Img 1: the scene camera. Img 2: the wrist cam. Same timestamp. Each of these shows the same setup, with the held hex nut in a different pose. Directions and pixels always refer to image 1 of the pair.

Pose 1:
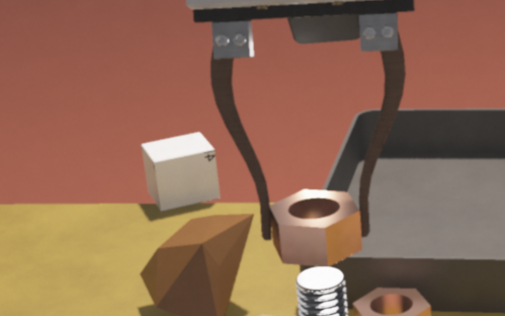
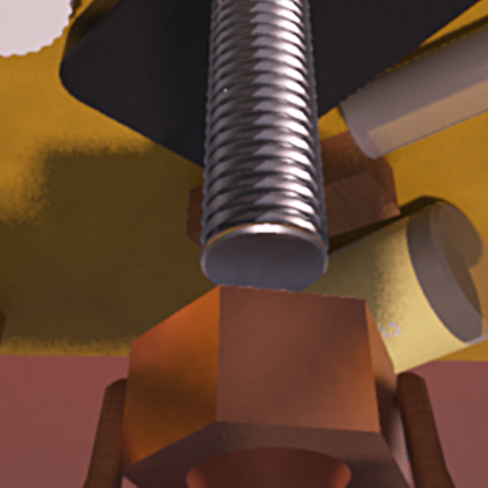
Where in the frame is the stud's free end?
(320, 277)
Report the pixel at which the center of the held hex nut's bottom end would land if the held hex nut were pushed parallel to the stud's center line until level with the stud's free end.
(320, 277)

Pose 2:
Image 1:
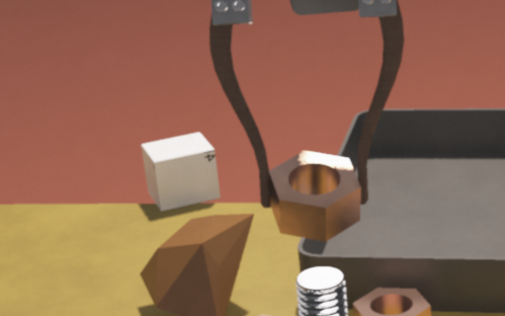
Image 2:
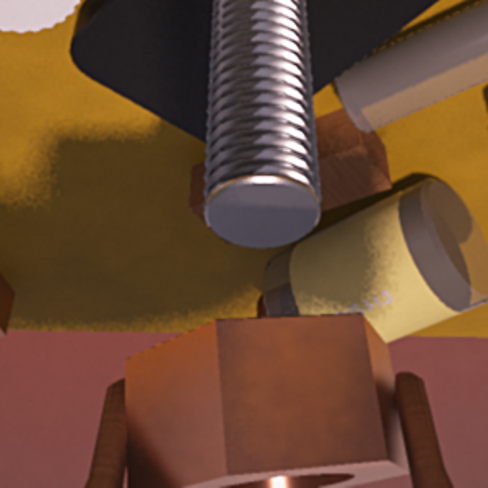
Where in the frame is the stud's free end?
(320, 277)
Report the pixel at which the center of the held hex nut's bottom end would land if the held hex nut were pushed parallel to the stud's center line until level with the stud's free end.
(319, 271)

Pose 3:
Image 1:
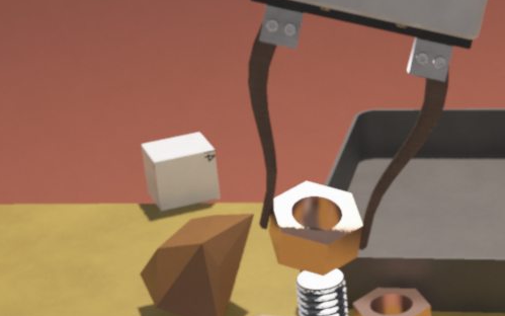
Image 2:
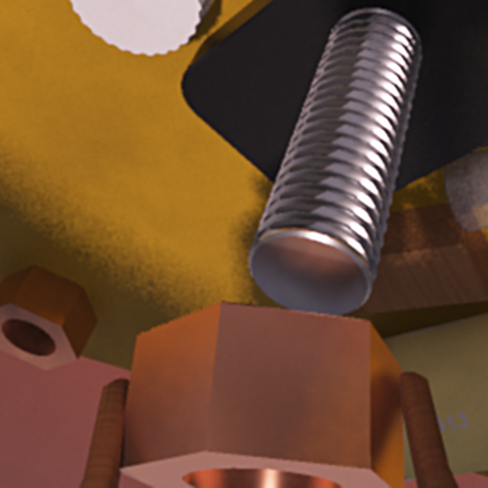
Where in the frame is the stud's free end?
(320, 277)
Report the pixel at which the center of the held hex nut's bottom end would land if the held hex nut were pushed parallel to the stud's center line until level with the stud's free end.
(315, 276)

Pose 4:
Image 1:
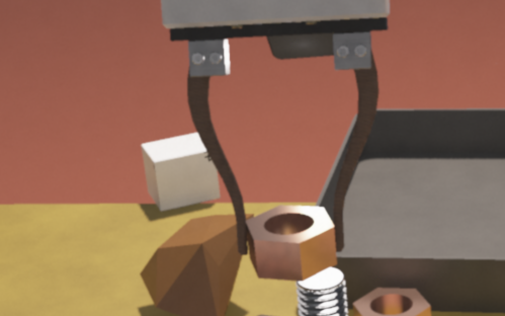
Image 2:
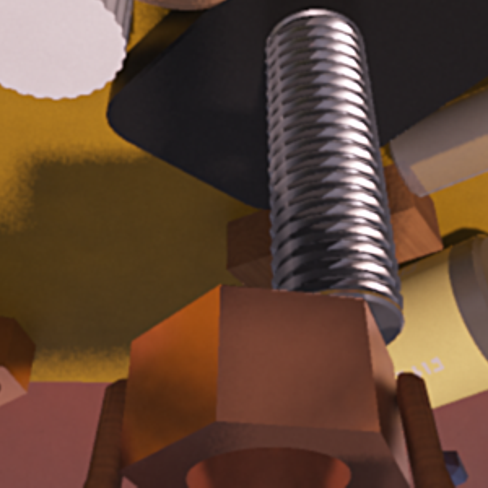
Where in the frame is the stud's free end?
(320, 277)
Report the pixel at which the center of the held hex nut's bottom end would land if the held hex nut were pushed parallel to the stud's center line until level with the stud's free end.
(294, 273)
